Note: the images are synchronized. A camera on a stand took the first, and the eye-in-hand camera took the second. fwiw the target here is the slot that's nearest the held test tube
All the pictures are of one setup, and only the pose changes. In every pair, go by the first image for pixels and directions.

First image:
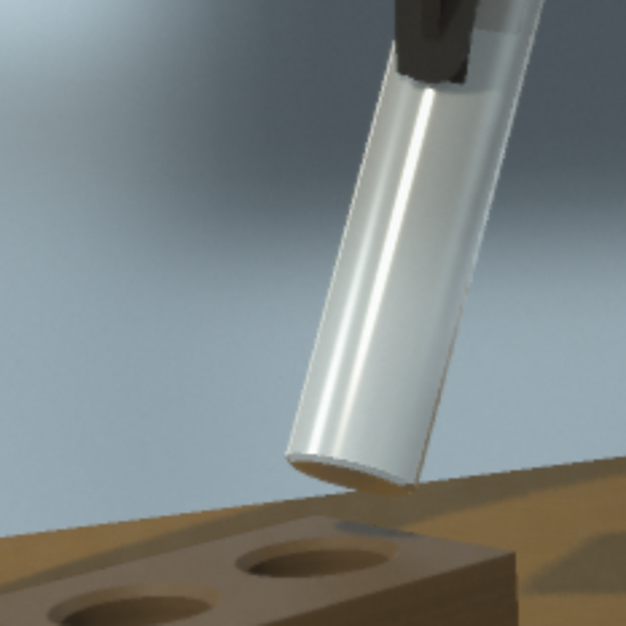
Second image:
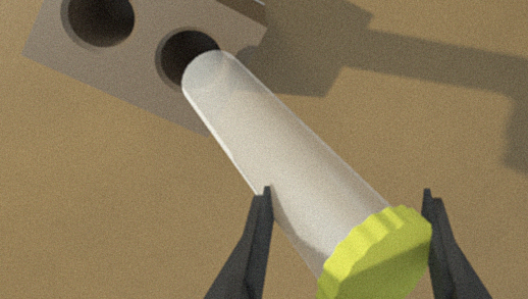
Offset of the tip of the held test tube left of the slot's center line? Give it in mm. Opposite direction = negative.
-7

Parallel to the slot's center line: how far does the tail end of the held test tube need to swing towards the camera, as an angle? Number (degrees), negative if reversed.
20.9

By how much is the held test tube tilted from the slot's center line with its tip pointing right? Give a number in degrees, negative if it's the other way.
-19.1

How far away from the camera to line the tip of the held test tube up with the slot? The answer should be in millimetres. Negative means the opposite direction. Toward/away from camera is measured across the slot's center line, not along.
-7

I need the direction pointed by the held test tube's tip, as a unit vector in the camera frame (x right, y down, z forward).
[-0.25, 0.97, -0.01]

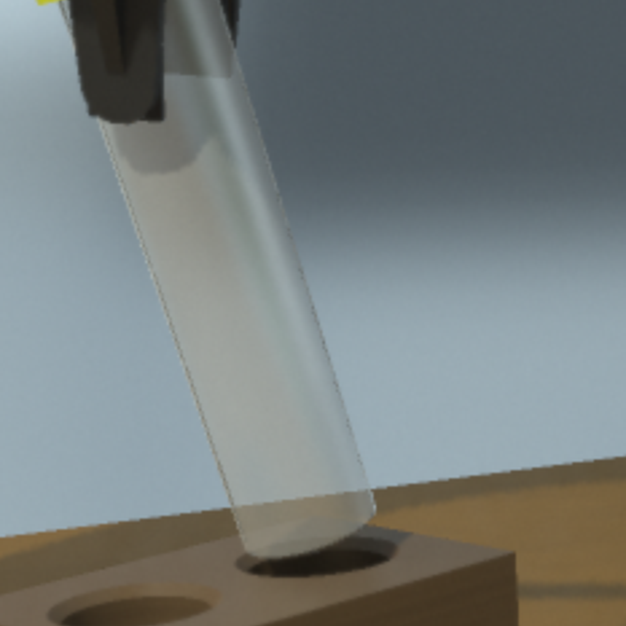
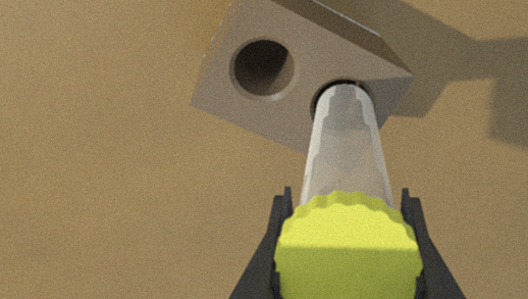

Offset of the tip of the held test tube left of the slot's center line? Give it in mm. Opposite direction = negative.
1

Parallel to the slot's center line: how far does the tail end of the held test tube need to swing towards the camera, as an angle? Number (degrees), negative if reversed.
-7.0

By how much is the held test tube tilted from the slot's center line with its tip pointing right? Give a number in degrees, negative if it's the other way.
12.5

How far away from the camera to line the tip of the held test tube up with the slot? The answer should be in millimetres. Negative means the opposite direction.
0

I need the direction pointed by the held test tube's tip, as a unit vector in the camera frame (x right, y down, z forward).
[0.31, 0.86, 0.41]

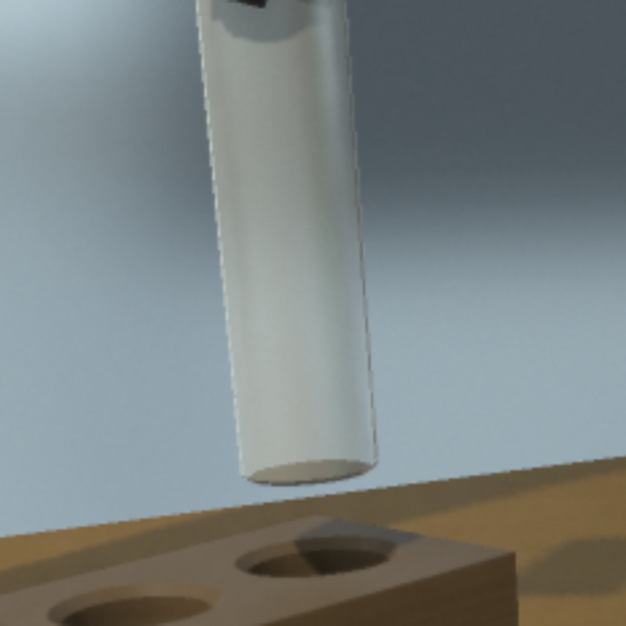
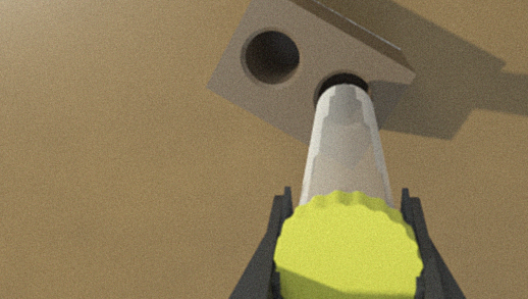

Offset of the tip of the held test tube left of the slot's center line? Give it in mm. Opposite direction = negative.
0

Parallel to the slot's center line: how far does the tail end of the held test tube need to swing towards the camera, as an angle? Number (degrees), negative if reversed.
0.0

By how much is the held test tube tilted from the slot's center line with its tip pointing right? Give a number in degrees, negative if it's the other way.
0.0

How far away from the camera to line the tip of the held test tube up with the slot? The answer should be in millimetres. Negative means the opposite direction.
0

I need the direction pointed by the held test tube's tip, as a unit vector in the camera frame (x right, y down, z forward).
[0.10, 0.94, 0.32]

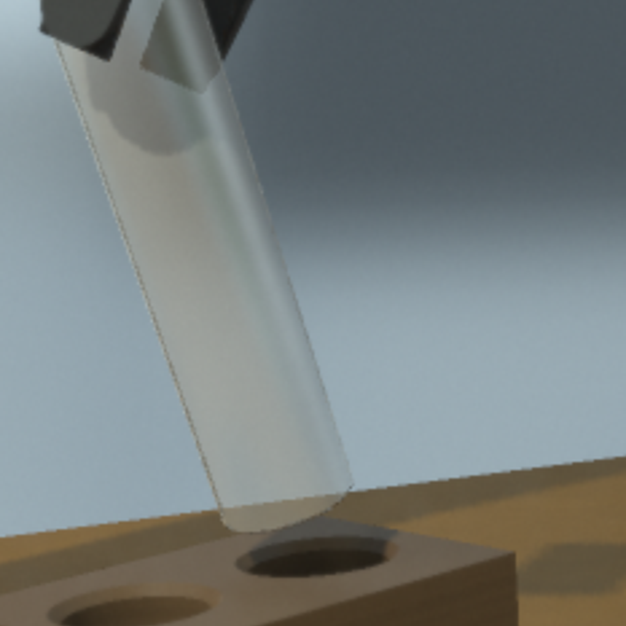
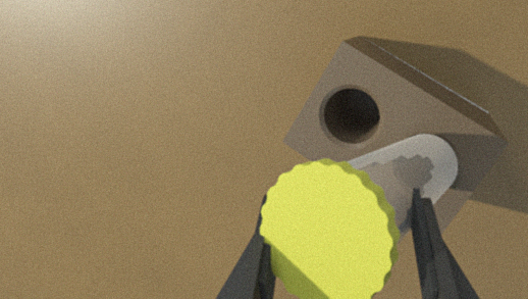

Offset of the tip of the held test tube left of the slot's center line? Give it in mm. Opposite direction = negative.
4

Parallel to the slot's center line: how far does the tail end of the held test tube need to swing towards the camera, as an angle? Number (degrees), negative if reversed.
-8.7

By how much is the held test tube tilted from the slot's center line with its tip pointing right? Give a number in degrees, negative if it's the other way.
12.6

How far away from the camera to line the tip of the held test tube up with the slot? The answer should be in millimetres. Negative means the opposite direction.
-2

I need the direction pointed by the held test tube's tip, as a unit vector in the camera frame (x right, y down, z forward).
[0.31, 0.84, 0.44]

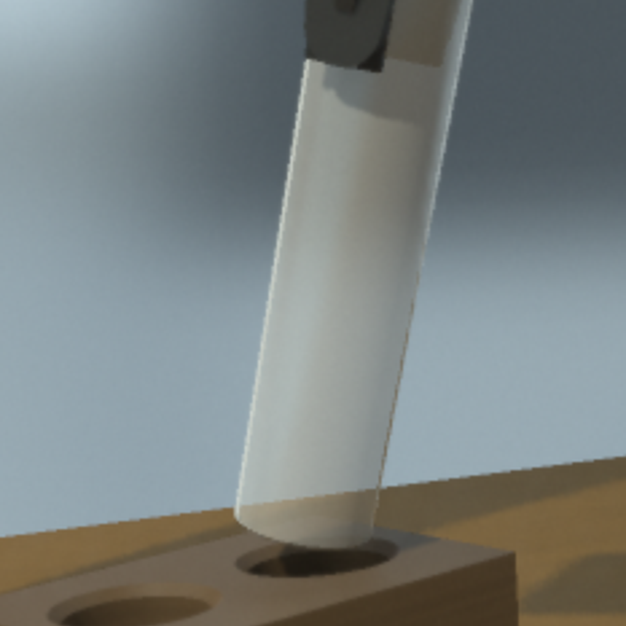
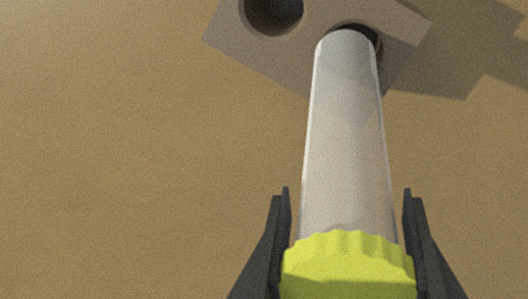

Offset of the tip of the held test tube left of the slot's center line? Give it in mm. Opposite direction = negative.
2

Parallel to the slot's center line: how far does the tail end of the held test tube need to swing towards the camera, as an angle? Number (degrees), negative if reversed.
-6.0

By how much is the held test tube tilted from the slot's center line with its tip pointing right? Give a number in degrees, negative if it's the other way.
-14.2

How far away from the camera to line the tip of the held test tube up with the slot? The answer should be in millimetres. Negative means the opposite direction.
3

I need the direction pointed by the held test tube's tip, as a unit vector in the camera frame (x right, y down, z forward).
[-0.15, 0.90, 0.42]
